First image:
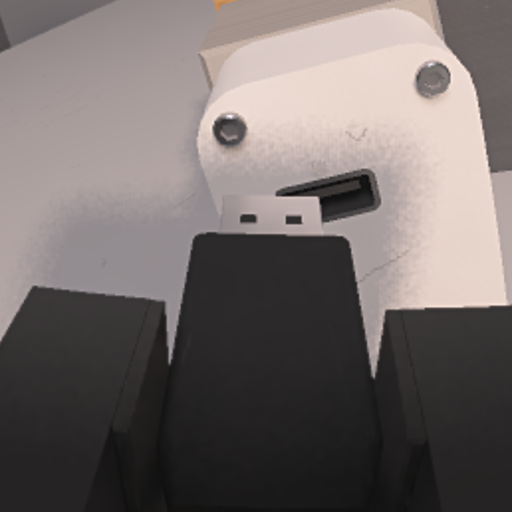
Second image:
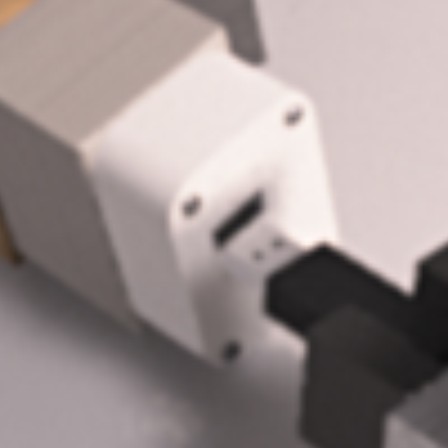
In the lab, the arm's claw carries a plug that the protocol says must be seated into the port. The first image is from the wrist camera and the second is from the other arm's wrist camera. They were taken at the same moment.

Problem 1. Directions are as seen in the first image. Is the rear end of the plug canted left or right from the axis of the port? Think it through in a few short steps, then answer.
Tip at (270, 210)
30 mm back along its center line: (269, 384)
If it were straight, that would be at (259, 372)
The difference has a component of 9.5 px right
At about 11.37 px/mm, that's 9.5 / 11.37 = 0.8 mm
Its rear end leans asin(0.8 / 30) = 2° that way, so its tip points left
Answer: right
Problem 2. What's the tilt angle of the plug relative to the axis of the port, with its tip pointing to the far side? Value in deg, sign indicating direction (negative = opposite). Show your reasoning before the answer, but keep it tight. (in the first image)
If it were straight, the plug would be seen about 29° from end-on
It's seen about 32° from end-on
Its rear end leans 32 - 29 = 3° to the far side, so its tip points to the near side
Answer: -3
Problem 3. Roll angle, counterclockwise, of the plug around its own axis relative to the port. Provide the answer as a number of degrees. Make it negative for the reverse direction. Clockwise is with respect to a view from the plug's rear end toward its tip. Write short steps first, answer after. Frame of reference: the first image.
Across its tip, its midline runs from (223, 208) to (318, 210)
Matched to the port, that would run from (225, 220) to (317, 199)
So it's rolled about 17° clockwise
Answer: -17
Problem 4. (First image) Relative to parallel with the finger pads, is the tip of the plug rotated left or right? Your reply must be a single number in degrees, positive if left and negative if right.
2
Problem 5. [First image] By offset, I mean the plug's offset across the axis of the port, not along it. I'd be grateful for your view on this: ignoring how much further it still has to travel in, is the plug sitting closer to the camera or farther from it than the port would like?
closer
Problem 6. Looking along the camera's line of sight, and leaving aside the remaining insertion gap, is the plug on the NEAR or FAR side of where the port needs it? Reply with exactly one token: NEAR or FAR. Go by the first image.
NEAR
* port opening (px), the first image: (328, 199)
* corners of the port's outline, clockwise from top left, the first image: (279, 194), (368, 173), (376, 204), (288, 225)
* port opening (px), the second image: (238, 220)
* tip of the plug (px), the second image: (244, 244)
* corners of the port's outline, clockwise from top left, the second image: (213, 231), (259, 190), (263, 209), (218, 249)
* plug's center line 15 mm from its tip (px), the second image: (304, 283)
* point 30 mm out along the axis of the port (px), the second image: (356, 292)
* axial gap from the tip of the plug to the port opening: 8.9 mm
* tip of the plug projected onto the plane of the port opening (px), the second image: (210, 223)
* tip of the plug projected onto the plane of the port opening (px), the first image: (272, 178)
